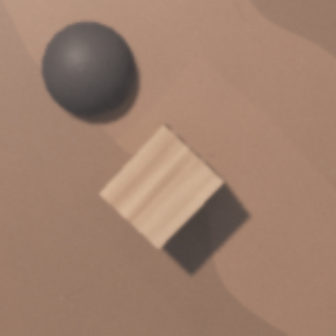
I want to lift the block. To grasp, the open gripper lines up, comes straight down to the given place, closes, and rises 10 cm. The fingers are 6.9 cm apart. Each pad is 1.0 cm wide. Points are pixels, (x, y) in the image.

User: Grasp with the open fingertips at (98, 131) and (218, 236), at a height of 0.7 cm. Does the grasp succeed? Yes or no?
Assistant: Yes
